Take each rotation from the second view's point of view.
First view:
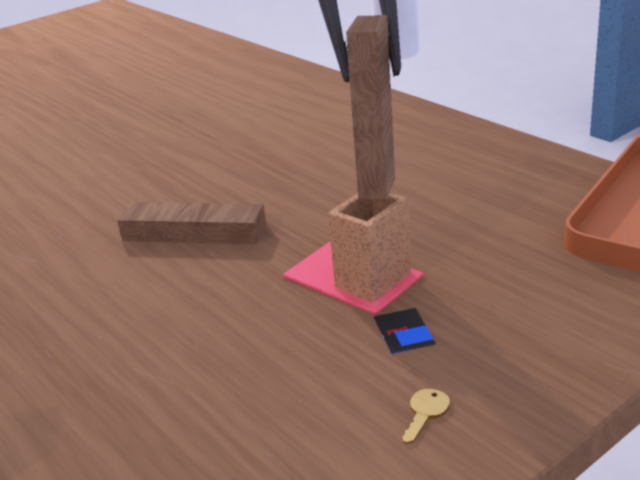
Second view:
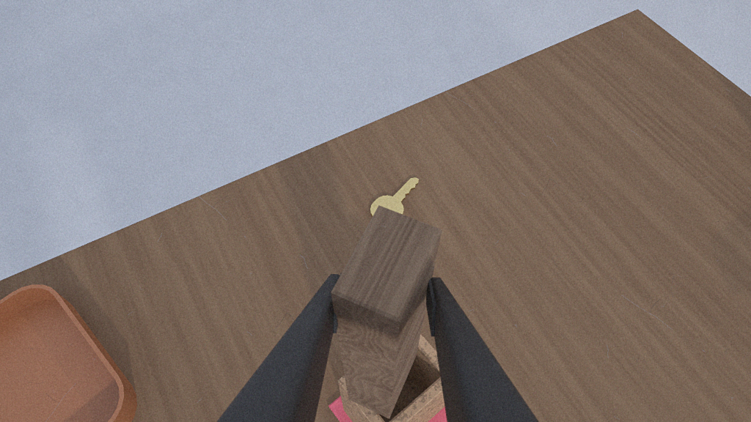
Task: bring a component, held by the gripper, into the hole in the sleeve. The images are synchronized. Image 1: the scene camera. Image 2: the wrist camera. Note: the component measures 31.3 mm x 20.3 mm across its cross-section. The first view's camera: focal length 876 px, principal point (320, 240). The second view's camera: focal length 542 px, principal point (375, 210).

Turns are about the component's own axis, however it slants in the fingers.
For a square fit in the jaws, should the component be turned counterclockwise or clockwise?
Counterclockwise
